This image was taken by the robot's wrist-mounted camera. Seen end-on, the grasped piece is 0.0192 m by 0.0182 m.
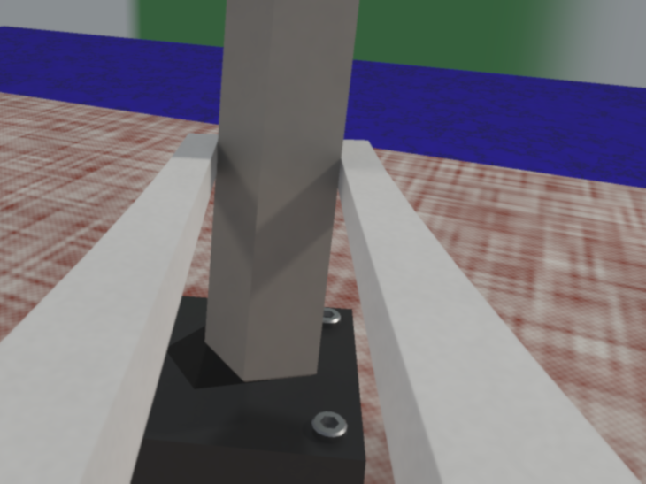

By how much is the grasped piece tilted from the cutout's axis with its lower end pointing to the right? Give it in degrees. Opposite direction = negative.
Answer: -3

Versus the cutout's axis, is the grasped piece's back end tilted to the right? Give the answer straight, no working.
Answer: Yes

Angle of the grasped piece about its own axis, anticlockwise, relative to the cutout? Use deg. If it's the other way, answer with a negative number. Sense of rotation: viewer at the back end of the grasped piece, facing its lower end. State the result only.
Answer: 3

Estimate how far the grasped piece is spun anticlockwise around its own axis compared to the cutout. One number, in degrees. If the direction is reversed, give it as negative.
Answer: 3

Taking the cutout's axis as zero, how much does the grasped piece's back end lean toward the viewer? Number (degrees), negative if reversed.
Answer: -3

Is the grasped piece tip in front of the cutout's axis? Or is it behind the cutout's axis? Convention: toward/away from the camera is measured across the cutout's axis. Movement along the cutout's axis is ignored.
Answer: In front

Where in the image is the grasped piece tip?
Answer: [265, 352]

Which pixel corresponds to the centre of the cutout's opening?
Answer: [222, 353]

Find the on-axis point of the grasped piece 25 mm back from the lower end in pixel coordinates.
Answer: [277, 210]

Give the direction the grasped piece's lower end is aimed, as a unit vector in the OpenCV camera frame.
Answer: [-0.07, 0.97, 0.25]

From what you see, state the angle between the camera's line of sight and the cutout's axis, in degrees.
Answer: 55

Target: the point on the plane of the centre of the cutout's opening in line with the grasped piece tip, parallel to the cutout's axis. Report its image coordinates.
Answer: [263, 399]
